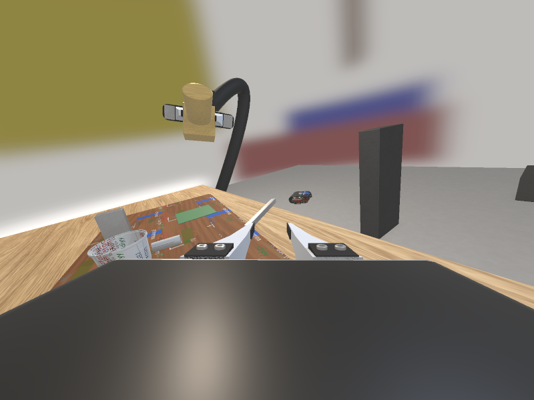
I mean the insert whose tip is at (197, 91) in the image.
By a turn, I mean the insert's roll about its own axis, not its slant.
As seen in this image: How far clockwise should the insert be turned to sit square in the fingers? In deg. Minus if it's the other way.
2

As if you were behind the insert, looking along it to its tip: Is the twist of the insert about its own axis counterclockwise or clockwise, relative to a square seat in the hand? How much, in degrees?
clockwise, 2 degrees

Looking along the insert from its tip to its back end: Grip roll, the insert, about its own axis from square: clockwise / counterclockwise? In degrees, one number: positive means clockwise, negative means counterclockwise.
-2
